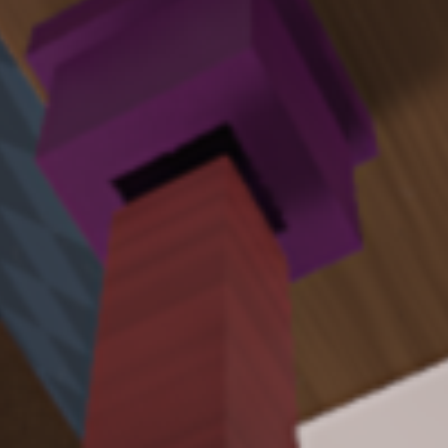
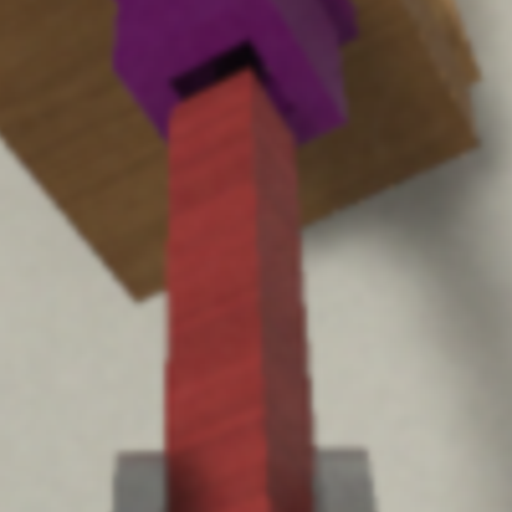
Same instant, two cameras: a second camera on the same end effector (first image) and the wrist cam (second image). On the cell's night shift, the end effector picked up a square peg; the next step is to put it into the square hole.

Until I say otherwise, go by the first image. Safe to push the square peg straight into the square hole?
Yes. It's lined up and straight, so push it straight in.
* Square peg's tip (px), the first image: (200, 236)
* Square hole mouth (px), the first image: (201, 205)
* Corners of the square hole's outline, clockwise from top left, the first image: (111, 181), (227, 122), (289, 228), (175, 283)
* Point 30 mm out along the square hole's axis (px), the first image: (194, 408)
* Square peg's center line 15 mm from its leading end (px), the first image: (197, 333)
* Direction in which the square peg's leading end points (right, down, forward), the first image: [0.02, -0.57, 0.82]
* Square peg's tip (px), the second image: (232, 123)
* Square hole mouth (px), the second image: (231, 96)
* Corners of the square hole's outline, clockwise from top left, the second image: (168, 81), (249, 39), (294, 110), (215, 149)
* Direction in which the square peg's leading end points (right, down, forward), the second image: [-0.03, -0.75, 0.66]
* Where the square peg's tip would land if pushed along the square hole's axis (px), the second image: (232, 96)
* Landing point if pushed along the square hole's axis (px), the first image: (201, 204)

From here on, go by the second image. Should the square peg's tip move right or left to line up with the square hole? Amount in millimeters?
0.0 mm

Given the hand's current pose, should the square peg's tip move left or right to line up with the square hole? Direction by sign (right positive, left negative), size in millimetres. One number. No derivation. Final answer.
0.0
